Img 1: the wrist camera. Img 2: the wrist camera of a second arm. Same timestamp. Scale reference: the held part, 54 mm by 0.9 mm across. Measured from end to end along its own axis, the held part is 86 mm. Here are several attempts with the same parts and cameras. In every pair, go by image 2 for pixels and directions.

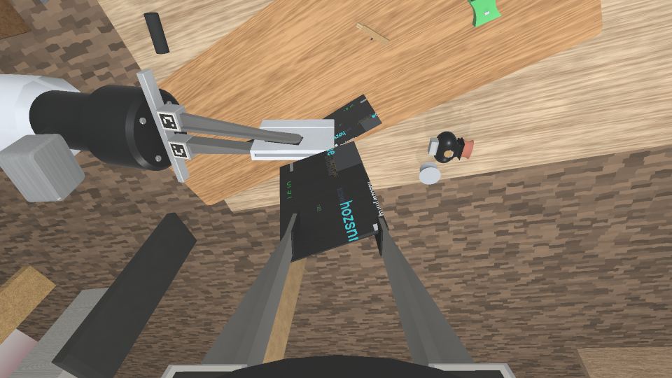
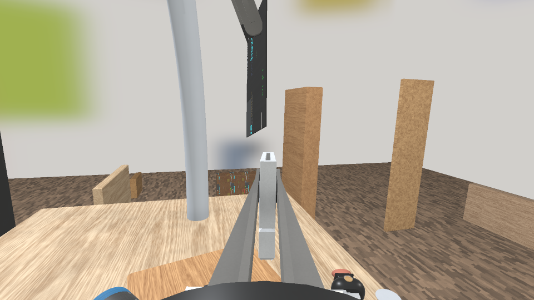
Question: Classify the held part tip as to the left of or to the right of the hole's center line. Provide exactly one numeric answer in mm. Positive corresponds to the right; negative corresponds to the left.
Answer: -9.2
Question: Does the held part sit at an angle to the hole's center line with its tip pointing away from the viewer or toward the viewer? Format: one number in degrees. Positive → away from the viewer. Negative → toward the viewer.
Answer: -8
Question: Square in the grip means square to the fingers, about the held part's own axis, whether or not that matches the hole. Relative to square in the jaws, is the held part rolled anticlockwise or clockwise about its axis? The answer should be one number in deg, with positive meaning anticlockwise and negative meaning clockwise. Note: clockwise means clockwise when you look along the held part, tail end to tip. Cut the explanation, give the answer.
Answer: +17
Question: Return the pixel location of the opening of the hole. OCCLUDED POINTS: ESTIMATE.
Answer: [268, 155]
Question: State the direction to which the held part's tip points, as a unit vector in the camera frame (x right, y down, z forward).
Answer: [0.00, 1.00, -0.08]

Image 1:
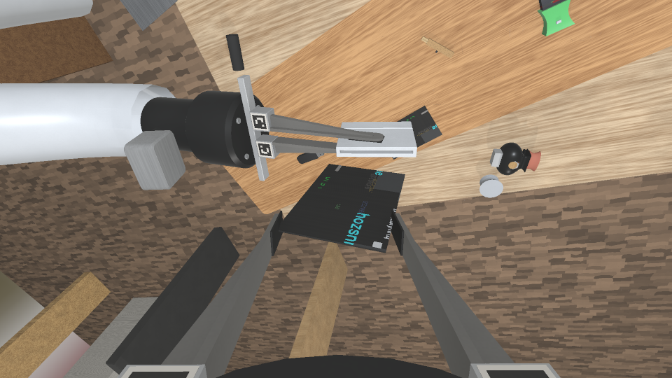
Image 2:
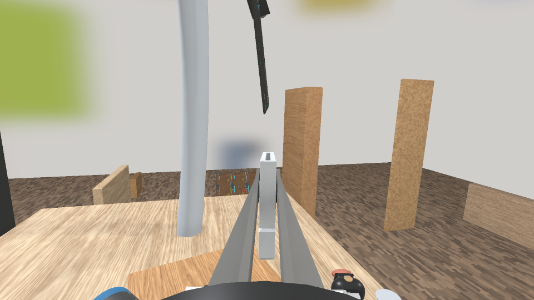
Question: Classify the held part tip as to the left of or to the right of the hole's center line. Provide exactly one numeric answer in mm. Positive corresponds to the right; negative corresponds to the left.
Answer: -1.4
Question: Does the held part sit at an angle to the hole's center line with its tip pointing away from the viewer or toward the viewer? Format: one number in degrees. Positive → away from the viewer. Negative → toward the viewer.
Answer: +10
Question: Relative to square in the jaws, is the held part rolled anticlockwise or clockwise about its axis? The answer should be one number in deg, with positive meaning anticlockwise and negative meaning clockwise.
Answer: -2
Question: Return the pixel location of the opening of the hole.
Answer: [268, 155]
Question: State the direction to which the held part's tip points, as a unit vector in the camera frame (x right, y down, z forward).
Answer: [0.10, 0.97, 0.24]

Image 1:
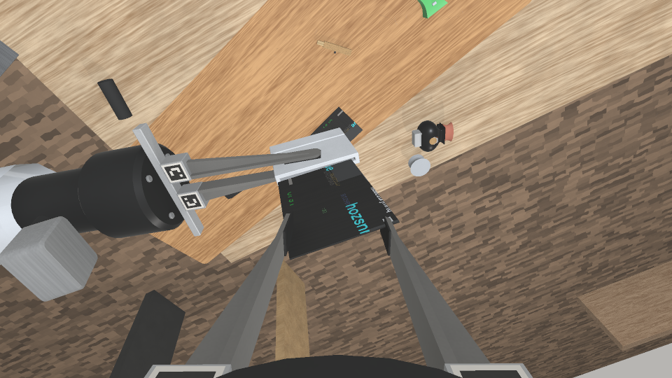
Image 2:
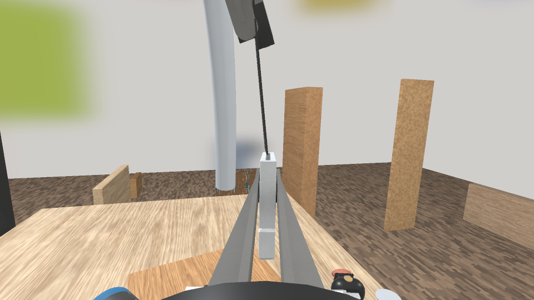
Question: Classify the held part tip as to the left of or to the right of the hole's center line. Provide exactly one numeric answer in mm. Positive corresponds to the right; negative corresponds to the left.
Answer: -1.4
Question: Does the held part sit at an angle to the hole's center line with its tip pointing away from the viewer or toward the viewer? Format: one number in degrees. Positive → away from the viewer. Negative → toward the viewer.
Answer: 0
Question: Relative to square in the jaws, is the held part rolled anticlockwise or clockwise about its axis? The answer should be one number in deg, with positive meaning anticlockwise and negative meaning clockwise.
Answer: +13
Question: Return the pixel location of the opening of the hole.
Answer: [268, 155]
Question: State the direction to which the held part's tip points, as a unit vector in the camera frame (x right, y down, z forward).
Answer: [0.09, 0.99, 0.07]

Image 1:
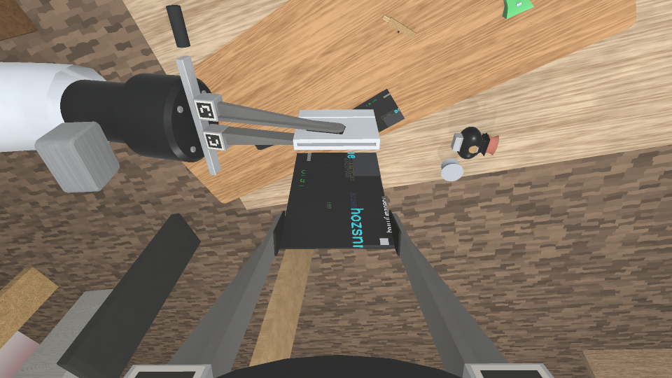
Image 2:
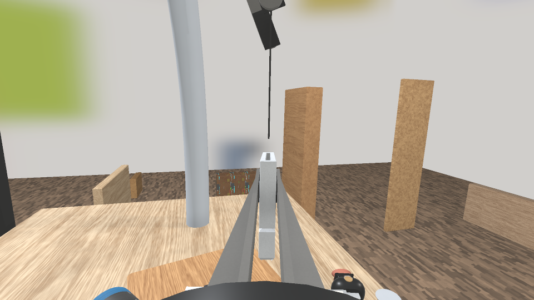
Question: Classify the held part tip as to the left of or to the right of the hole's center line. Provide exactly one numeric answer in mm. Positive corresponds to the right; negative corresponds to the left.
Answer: 0.0
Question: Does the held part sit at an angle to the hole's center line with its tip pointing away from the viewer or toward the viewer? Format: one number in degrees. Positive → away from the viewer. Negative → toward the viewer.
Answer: 0
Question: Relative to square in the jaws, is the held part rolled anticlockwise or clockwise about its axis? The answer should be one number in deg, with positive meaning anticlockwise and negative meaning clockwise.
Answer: 0
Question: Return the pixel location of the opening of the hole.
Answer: [268, 155]
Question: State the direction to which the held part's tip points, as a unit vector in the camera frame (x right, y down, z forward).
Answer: [-0.02, 1.00, 0.06]
